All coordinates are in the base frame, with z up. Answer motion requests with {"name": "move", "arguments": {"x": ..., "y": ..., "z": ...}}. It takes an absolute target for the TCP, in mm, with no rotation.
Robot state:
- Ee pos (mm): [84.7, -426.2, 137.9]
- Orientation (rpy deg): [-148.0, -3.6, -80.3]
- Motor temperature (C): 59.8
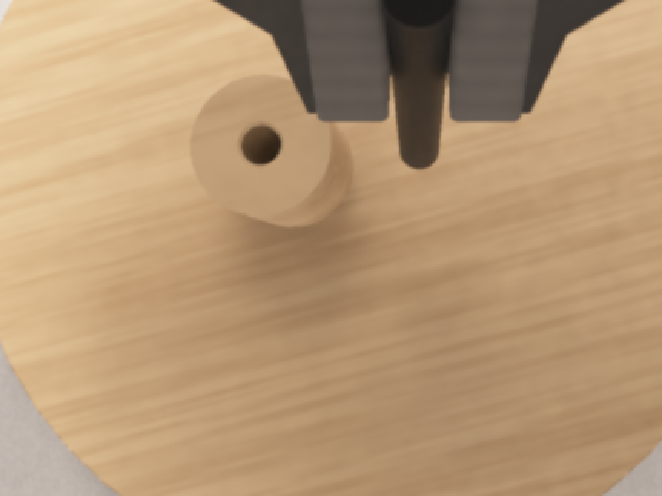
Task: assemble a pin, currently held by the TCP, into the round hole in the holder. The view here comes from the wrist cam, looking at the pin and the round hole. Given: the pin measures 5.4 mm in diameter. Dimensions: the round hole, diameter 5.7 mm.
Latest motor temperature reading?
59.8 C
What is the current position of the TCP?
[84.7, -426.2, 137.9]
